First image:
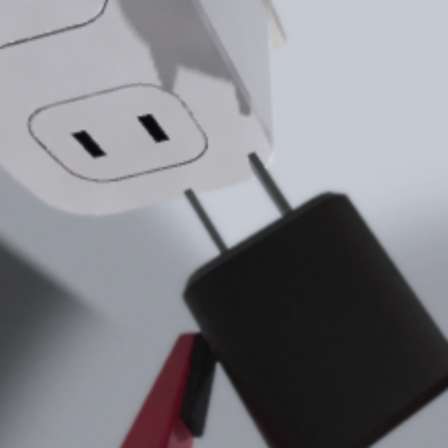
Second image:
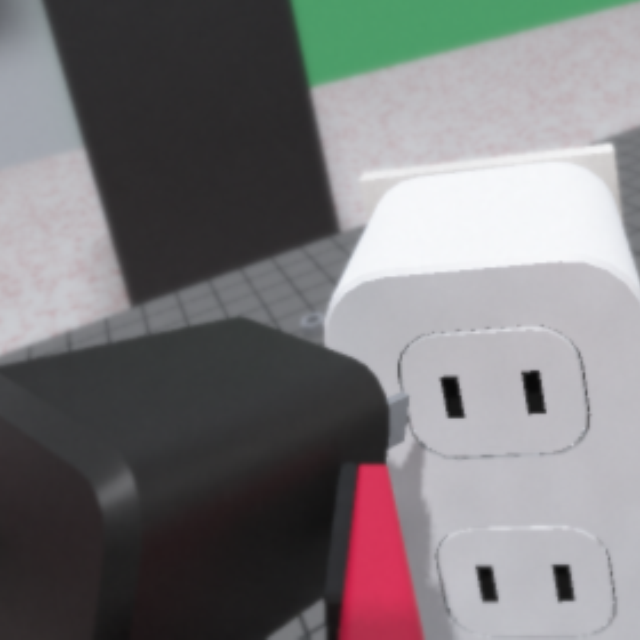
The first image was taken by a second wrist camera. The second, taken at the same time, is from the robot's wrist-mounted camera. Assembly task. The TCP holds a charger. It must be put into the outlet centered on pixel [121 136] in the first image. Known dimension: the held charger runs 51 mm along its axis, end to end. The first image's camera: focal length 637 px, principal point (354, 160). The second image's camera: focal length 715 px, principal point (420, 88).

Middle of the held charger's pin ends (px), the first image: (221, 176)
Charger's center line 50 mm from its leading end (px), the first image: (378, 425)
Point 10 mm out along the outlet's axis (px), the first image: (114, 180)
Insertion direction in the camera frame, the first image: [-0.11, -0.78, 0.62]
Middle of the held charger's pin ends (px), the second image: (369, 401)
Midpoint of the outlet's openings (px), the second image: (492, 395)
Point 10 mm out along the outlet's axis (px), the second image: (489, 441)
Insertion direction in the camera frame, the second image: [0.14, -0.24, 0.96]
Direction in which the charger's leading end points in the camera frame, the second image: [0.56, 0.10, 0.82]
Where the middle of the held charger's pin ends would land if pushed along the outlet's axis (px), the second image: (380, 363)
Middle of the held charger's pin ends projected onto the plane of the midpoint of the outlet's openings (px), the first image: (221, 138)
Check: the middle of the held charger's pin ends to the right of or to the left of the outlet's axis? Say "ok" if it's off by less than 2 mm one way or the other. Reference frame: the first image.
Right
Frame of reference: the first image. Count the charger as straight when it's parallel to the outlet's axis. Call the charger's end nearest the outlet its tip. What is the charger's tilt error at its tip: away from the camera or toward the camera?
The tip is off by 9° toward the camera.
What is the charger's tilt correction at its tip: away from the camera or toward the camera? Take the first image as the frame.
The tip needs 9° away from the camera.
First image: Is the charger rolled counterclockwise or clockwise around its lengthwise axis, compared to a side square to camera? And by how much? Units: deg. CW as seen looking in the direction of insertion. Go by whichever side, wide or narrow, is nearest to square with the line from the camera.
Clockwise, 4 degrees
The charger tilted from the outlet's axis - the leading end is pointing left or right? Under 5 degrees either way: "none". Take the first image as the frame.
Left
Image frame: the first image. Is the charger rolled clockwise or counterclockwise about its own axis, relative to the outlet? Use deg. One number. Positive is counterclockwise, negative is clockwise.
-10
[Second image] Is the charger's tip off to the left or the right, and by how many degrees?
The right, 29°
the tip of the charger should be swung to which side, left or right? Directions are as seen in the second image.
left
